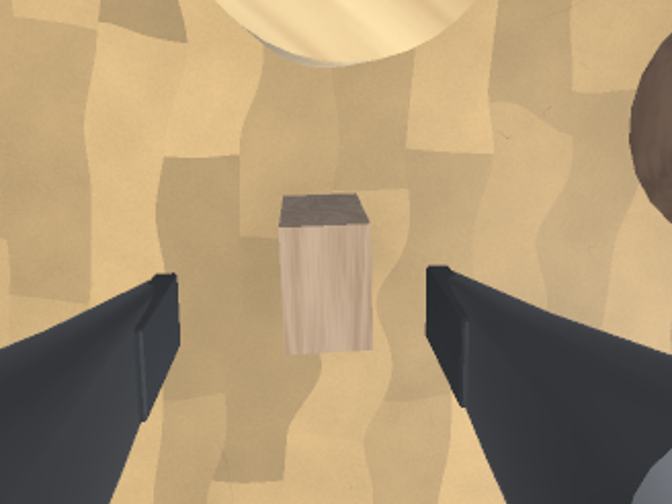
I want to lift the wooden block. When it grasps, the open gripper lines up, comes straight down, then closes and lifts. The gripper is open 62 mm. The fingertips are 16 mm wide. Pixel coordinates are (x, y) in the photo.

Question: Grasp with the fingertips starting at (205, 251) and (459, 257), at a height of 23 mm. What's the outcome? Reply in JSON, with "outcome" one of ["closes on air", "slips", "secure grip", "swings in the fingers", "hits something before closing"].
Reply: {"outcome": "secure grip"}
